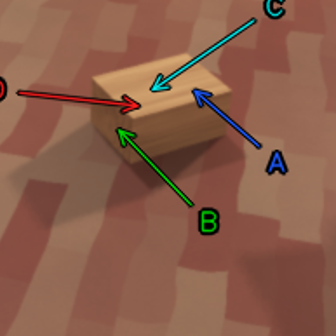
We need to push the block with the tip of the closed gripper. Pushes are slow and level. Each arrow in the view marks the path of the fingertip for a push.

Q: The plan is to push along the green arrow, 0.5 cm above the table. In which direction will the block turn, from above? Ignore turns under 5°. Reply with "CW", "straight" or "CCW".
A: CW
